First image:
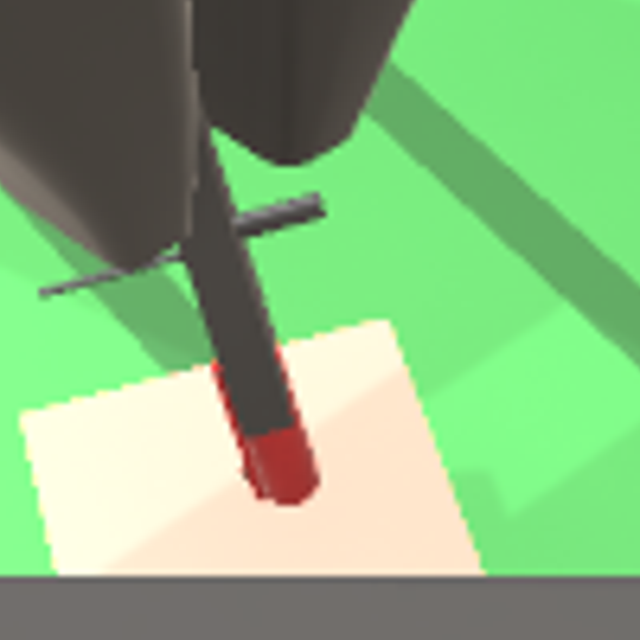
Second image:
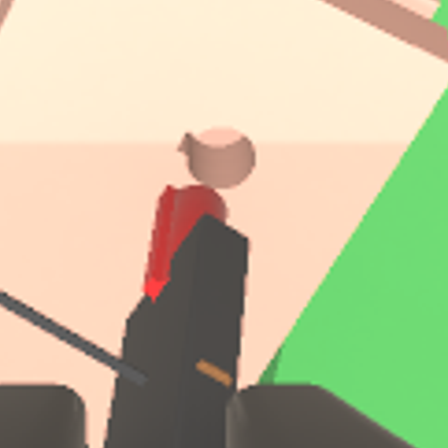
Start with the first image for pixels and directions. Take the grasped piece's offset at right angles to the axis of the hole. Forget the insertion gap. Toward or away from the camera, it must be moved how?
Away from the camera
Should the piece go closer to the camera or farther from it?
Farther
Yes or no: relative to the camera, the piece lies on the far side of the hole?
No
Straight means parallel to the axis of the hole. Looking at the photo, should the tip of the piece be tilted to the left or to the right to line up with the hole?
To the left.
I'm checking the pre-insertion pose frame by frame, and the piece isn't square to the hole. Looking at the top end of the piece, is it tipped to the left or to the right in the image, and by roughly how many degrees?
To the left, about 5°
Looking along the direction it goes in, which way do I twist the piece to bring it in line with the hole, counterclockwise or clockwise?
Twist it 5° counterclockwise.
